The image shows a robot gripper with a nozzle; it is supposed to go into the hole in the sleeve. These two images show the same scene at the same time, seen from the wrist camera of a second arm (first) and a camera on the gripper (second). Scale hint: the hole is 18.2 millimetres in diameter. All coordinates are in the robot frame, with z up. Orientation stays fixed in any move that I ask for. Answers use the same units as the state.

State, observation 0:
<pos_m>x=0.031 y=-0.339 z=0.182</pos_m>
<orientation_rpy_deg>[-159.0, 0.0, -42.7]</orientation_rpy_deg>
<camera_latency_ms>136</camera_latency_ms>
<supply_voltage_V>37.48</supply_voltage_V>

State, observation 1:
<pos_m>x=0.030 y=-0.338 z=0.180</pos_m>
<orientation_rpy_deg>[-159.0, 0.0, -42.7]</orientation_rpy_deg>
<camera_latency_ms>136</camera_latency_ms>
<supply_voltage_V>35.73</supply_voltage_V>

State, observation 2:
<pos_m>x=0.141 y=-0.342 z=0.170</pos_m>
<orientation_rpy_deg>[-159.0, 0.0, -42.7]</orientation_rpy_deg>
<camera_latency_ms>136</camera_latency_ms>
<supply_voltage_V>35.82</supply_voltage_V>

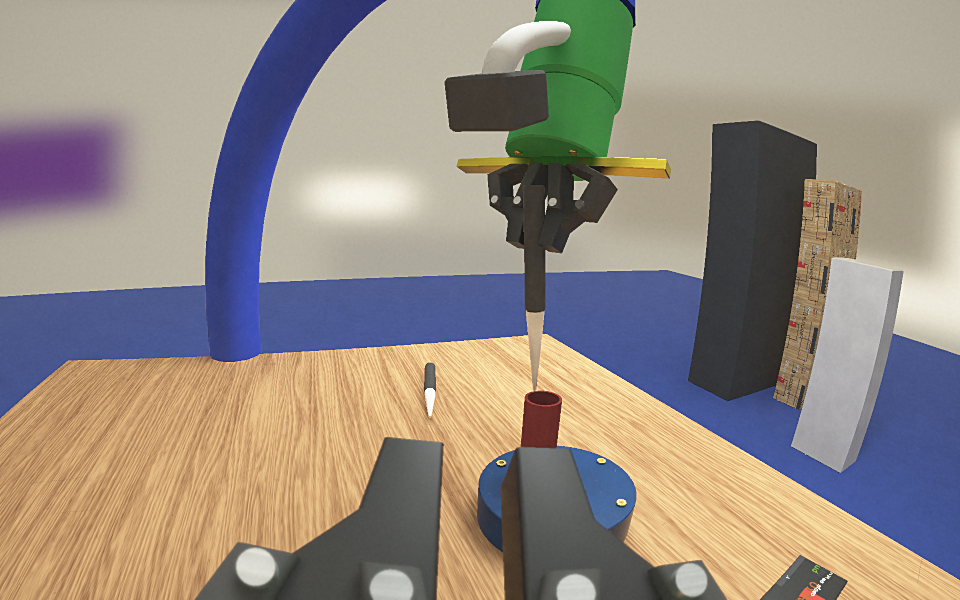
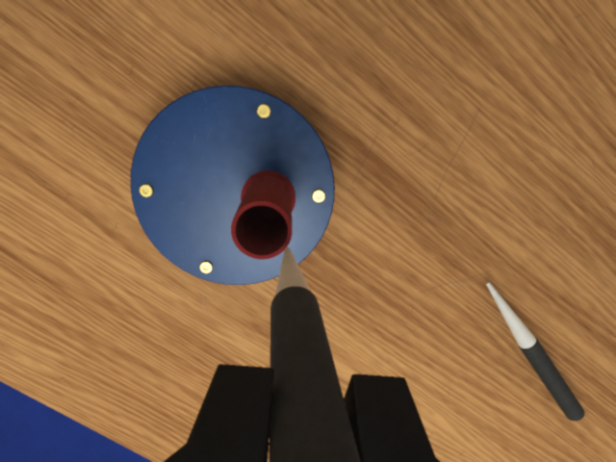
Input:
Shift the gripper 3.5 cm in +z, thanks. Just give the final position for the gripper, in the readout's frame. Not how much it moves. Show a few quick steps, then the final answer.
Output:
Now at x=0.141 y=-0.342 z=0.170
Move by x=0.000 y=0.000 z=0.035
x: 0.141 + 0.000 = 0.141
y: -0.342 + 0.000 = -0.342
z: 0.170 + 0.035 = 0.205
Final answer: x=0.141 y=-0.342 z=0.205

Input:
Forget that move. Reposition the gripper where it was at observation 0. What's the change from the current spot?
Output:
x=-0.110 y=0.003 z=0.012
